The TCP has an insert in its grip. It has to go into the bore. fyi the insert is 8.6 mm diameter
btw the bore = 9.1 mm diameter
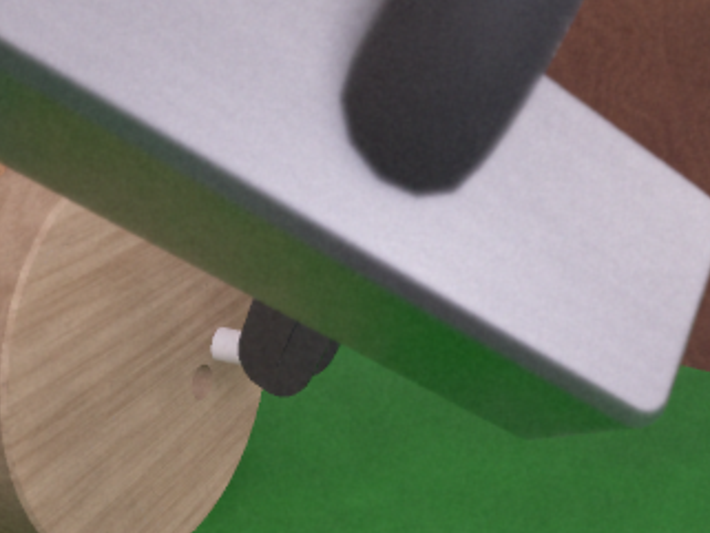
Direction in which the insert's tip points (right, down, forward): [-0.96, -0.22, 0.15]
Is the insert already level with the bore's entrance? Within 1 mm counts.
Yes
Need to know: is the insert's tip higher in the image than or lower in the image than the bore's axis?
Higher
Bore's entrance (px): (202, 382)
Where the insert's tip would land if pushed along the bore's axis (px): (216, 343)
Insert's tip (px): (219, 343)
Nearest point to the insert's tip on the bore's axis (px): (205, 383)
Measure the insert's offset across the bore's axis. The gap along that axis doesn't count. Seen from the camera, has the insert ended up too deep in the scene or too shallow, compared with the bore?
Too deep
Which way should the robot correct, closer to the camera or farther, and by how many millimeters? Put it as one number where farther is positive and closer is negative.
-3.4 mm
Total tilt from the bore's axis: 7°
